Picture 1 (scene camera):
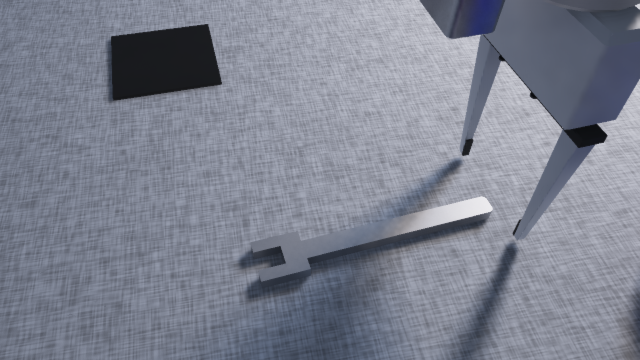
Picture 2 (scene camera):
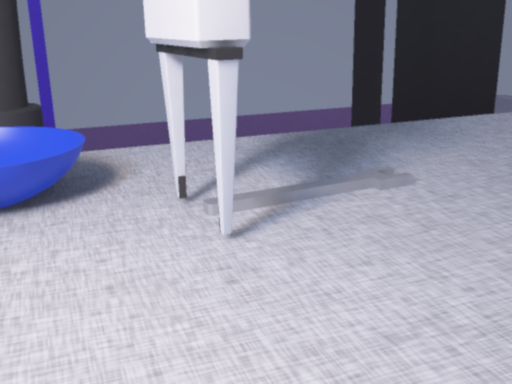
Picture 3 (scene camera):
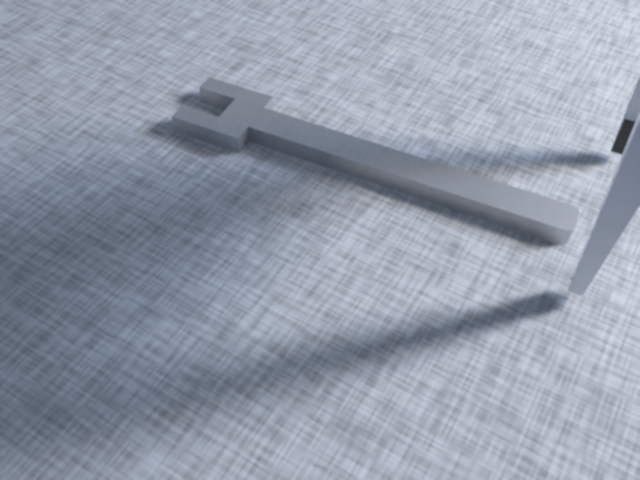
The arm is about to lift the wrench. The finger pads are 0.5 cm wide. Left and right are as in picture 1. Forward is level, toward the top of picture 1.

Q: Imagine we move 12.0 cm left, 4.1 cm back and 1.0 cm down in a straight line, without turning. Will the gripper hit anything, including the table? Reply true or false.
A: true
